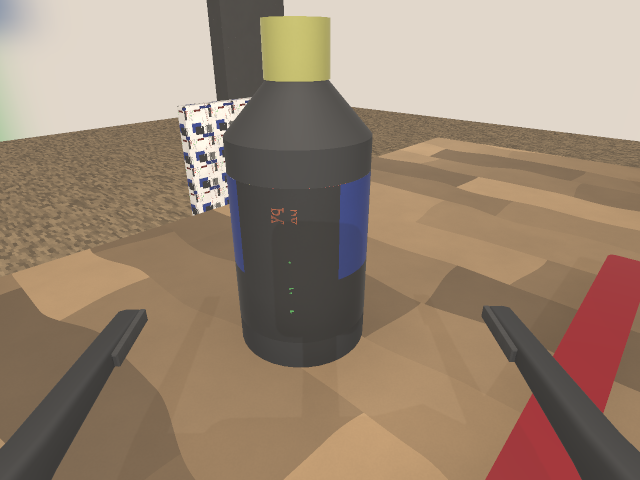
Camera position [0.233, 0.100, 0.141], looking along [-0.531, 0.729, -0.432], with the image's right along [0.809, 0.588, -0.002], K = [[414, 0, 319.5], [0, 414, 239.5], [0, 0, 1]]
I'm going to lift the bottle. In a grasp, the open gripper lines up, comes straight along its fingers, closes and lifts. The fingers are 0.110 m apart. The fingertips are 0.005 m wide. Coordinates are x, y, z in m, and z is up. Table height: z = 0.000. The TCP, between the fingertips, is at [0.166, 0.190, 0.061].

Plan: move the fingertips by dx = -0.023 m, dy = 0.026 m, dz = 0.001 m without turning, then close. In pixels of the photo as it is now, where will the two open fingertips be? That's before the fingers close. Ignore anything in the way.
[170, 260] and [443, 258]

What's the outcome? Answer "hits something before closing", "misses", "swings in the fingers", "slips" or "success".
misses
